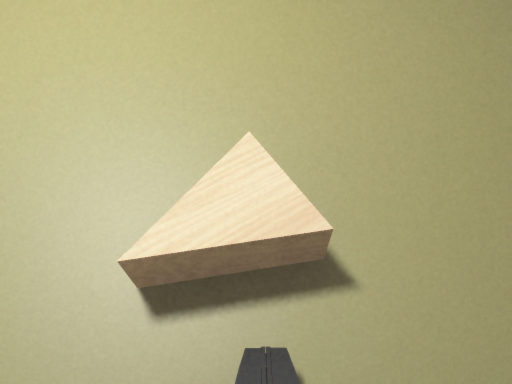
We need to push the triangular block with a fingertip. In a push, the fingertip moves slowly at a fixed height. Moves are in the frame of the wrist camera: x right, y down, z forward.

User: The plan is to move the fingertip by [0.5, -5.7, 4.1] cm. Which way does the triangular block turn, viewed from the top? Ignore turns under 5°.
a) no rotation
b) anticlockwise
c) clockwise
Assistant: b
